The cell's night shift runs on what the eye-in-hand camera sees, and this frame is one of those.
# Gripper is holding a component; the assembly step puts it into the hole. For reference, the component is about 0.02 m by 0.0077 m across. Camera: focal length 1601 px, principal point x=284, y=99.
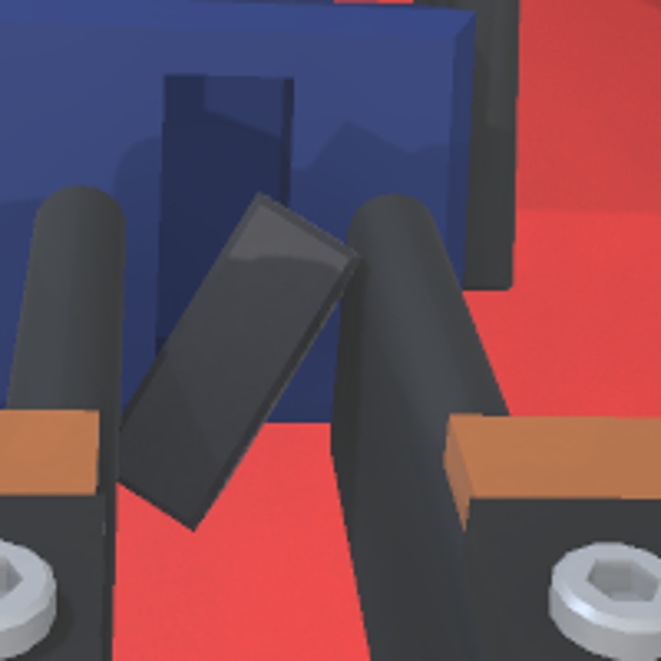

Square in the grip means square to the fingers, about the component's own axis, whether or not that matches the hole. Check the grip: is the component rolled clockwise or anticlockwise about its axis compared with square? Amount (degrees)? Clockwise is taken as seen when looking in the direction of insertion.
30° clockwise

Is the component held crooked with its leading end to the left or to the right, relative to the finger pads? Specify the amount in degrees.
9° right

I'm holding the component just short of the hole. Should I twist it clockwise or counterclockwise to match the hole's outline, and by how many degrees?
Counterclockwise, 30 degrees.

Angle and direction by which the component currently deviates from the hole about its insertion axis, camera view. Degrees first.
30° clockwise

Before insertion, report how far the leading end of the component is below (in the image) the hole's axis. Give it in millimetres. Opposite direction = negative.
+9.1

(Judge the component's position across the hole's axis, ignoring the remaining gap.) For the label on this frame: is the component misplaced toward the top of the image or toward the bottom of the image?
Bottom

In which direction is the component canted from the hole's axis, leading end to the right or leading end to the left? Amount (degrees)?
9° right

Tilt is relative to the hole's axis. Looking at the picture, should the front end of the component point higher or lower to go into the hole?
higher

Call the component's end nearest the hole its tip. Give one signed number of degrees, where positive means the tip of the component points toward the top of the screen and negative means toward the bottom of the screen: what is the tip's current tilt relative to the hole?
-11

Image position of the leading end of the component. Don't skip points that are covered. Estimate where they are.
x=253, y=343

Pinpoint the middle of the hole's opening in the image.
x=224, y=221

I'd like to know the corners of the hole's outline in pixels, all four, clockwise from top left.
x=164, y=73, x=294, y=78, x=283, y=366, x=154, y=364

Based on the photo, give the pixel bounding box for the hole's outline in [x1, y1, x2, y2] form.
[154, 73, 294, 366]

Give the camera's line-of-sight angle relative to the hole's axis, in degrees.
10

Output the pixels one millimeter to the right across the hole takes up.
13.2

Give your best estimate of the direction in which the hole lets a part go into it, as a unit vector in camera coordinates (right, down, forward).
[-0.09, -0.08, 0.99]

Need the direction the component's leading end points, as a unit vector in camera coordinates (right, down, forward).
[0.06, 0.10, 0.99]

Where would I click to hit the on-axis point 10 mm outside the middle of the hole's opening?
x=232, y=244

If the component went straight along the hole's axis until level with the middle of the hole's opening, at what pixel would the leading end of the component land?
x=251, y=338

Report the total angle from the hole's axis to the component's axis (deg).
14
